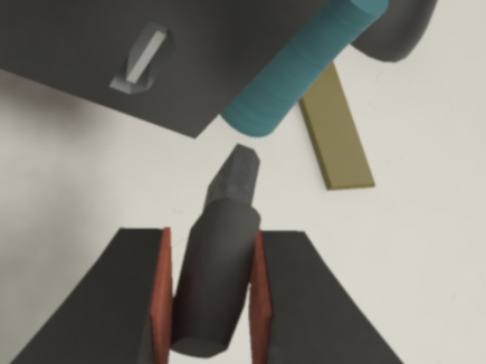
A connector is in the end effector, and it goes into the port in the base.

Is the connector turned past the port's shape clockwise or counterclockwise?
counterclockwise
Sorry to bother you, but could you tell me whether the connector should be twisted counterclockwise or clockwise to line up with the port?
Clockwise
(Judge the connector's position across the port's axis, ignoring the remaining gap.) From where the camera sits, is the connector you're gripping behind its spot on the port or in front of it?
Behind
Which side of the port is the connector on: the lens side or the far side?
the far side
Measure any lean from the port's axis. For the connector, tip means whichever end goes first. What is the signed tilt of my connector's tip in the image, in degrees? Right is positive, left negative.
9°
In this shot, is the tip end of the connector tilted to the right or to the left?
It's tilted to the right.
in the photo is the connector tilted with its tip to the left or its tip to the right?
right
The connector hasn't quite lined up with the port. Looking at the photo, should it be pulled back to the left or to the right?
It should be pulled back to the left.
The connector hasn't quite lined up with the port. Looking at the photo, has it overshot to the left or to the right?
It has overshot to the right.
